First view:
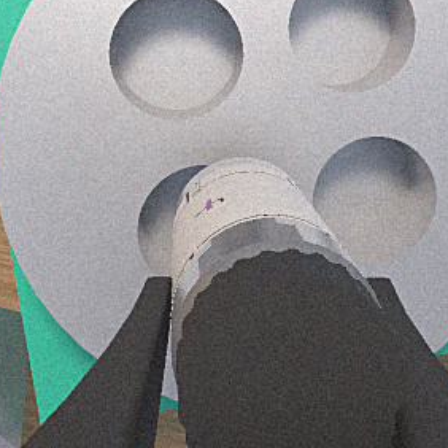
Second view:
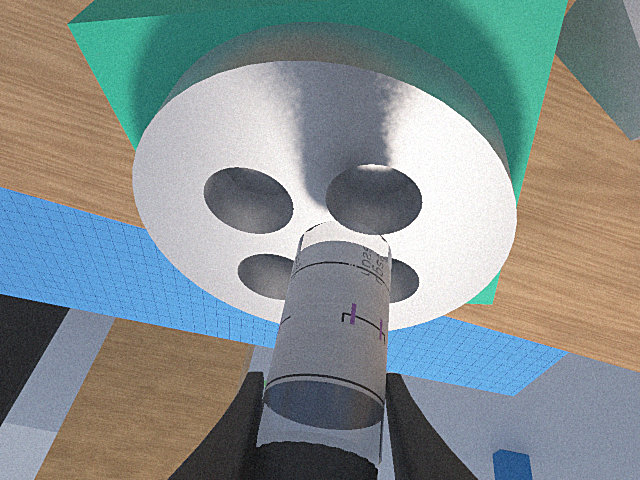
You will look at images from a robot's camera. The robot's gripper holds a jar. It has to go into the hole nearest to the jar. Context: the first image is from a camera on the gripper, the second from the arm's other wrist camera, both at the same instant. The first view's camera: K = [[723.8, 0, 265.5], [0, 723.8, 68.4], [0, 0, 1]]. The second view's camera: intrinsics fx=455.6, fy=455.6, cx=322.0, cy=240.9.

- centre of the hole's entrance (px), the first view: (203, 229)
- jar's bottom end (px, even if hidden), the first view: (240, 221)
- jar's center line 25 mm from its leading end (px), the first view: (250, 253)
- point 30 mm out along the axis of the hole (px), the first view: (208, 266)
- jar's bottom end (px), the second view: (344, 249)
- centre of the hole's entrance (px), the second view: (373, 202)
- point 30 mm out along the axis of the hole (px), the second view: (367, 266)
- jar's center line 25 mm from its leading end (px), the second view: (336, 308)
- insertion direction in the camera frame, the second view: [0.14, -0.75, 0.65]
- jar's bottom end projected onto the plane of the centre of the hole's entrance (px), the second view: (349, 213)
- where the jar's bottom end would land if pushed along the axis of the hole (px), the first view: (234, 203)
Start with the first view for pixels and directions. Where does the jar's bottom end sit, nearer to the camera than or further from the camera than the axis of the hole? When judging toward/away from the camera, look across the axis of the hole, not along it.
nearer
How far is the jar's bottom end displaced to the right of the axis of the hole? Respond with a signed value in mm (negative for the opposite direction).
9.6
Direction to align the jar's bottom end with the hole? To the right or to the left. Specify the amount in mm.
9.6 mm left
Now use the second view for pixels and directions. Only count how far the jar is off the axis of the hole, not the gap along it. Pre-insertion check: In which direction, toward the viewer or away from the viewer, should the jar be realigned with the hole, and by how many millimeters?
Toward the viewer, 7.0 mm
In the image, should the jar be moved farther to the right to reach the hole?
Yes
